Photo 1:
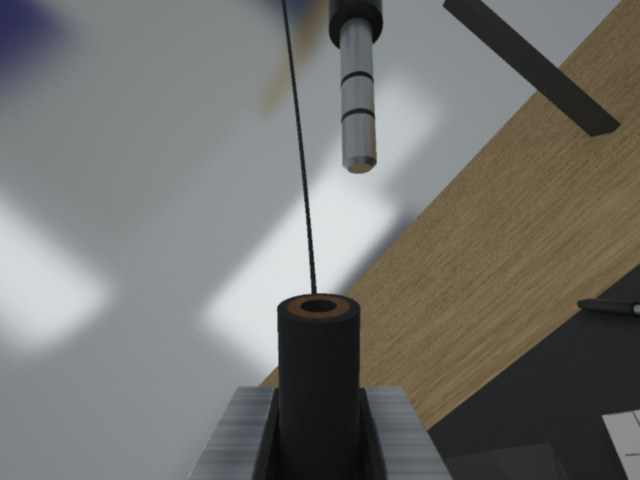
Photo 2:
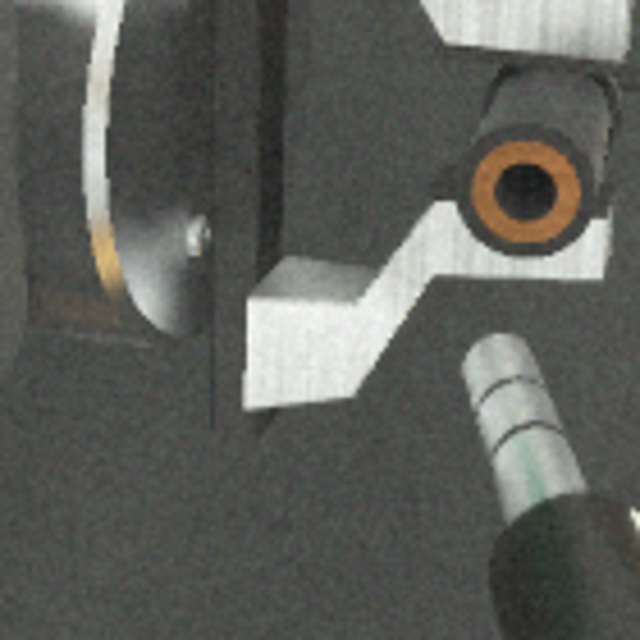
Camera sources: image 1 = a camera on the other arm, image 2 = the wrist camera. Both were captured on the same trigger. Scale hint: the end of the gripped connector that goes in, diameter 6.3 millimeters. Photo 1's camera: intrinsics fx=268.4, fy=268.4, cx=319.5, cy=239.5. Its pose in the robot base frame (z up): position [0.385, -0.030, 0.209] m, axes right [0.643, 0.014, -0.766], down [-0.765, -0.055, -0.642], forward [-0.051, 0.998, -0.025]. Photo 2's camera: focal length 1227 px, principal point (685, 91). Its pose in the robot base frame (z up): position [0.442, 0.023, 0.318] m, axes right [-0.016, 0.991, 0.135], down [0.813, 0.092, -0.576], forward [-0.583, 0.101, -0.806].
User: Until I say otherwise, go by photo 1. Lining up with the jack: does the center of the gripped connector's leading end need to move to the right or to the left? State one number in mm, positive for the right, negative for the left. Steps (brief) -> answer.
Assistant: Tip at (359, 169), jack at (318, 305)
Gap along the axis ≈ 25.5 mm
Pushed straight in, it lands at (358, 304)
Its miss has a component of 39.6 px to the right
Scale that way ≈ 5.24 px/mm
Offset = 39.6 / 5.24 = 7.6 mm
So: -7.6
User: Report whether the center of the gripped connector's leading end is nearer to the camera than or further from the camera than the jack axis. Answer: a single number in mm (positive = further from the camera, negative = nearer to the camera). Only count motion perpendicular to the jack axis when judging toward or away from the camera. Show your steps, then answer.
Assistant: Photo 1: tip at (359, 169), jack at (318, 305)
Photo 2: tip at (497, 360), jack at (525, 192)
Let g be the gap along the axis, d the offset away from photo 1's camera, and s the offset to the right in photo 1
s ≈ 7.6 mm
In photo 1 it looks 24.1 mm out along the axis: 0.94 g + 0.35 d - 0.03 s = 24.1
In photo 2 it looks 2.5 mm across the axis (right is positive): 0.99 d + 0.17 s = 2.5
Solving: g = 25.4 mm, d = 1.2 mm
So: 1.2
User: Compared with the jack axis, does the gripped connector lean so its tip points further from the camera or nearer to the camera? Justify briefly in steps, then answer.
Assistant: If it were straight, the gripped connector would be seen about 98° from end-on
It's seen about 115° from end-on
Its rear end leans 115 - 98 = 17° further from the camera, so its tip points nearer to the camera
So: Nearer
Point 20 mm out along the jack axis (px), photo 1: (317, 199)
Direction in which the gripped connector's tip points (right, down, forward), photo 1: [0.00, 0.98, -0.18]
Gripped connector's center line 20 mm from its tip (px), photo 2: (538, 481)
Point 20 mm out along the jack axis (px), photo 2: (502, 260)
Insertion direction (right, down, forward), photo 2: [-0.02, -0.24, 0.97]
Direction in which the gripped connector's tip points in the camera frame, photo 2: [-0.30, -0.26, 0.92]
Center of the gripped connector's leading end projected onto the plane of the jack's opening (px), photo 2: (527, 257)
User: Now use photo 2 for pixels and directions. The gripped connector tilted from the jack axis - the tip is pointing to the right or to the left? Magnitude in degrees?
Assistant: Left, 16°
